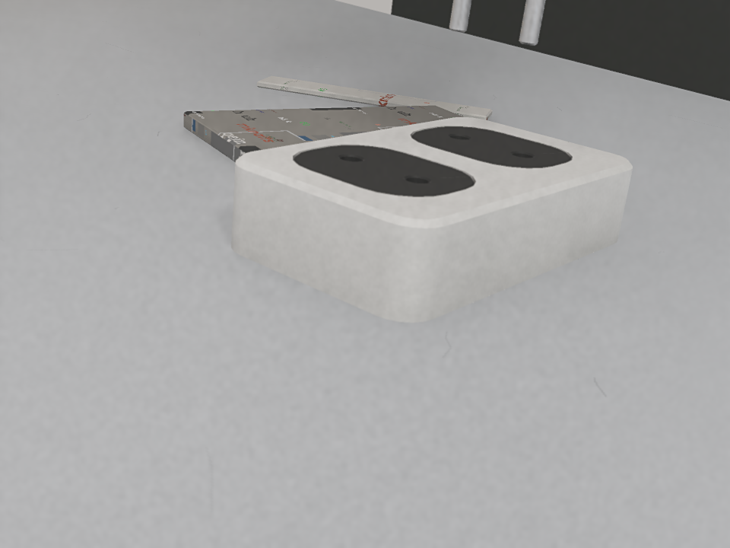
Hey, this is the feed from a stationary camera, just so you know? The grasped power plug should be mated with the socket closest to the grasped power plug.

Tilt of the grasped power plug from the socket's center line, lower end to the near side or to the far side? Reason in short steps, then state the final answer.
If it were straight, the grasped power plug would be seen about 83° from end-on
It's seen about 85° from end-on
Its back end leans 85 - 83 = 2° to the far side, so its lower end points to the near side
Answer: Near side
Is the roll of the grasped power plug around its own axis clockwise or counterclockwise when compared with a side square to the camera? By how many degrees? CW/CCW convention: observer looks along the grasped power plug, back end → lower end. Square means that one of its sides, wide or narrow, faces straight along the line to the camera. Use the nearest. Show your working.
Across its lower end, its midline runs from (450, 29) to (535, 45)
Square to the camera, that would run from (444, 30) to (539, 44)
So it's rolled about 25° clockwise
Answer: Clockwise, 25°
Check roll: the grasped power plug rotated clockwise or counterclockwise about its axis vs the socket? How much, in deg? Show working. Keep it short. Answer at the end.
Across its lower end, its midline runs from (450, 29) to (535, 45)
Matched to the socket, that would run from (453, 29) to (532, 45)
So it's rolled about 8° counterclockwise
Answer: Counterclockwise, 8°
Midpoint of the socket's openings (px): (490, 145)
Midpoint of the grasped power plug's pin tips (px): (492, 37)
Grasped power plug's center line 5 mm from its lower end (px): (495, 16)
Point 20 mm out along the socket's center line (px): (502, 64)
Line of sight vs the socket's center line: 77°
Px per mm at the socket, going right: 4.0
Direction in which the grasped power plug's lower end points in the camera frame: [-0.13, 0.93, 0.33]
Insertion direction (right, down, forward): [-0.10, 0.92, 0.37]
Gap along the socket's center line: 25.8 mm
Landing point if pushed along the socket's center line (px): (477, 141)
